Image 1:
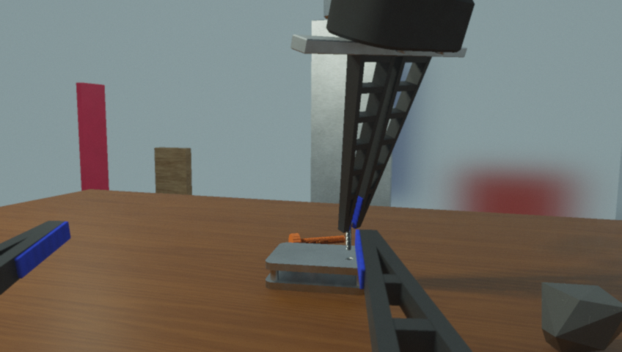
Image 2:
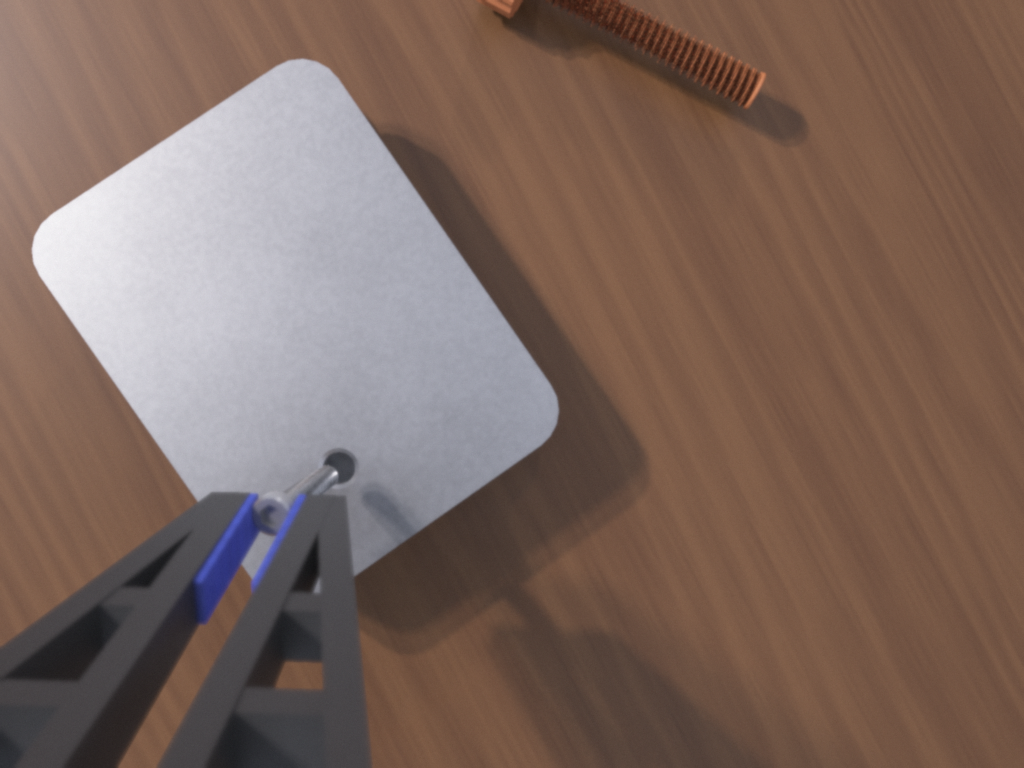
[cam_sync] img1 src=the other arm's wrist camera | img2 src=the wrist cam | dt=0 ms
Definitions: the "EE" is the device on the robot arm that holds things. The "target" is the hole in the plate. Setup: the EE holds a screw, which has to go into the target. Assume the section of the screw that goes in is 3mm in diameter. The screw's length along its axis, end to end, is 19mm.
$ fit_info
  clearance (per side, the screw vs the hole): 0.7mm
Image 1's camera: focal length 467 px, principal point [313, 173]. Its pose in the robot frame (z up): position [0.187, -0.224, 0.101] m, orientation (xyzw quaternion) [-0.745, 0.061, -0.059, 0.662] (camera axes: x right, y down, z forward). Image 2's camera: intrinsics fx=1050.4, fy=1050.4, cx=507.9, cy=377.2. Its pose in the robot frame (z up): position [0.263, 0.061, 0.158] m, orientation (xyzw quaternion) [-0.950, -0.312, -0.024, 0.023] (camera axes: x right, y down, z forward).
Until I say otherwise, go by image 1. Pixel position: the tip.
[348, 249]

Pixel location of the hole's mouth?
[348, 258]

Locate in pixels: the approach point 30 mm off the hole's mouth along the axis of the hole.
[349, 210]

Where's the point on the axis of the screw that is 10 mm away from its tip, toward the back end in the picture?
[348, 235]

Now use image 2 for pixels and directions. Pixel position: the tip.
[327, 476]

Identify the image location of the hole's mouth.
[338, 468]

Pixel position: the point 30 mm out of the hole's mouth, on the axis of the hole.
[309, 485]

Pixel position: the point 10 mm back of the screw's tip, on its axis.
[299, 496]

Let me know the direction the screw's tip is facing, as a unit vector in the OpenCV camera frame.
[0.16, -0.14, 0.98]

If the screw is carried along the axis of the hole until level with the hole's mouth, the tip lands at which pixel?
[332, 473]

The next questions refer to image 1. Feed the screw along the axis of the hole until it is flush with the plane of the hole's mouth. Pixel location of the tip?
[348, 259]

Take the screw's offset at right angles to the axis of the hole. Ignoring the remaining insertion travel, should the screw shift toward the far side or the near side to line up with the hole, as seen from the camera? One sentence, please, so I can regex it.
It should shift toward the far side.

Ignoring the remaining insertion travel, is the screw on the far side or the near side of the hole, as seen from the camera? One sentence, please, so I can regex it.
It is on the near side.

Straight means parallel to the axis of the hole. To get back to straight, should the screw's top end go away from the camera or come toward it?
Away

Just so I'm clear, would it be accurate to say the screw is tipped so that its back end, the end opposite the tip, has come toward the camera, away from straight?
Yes

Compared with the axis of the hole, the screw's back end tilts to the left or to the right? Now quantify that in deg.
0.6 deg left

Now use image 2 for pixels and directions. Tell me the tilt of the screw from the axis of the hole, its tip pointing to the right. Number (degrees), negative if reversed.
12.9

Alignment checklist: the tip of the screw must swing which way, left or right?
left
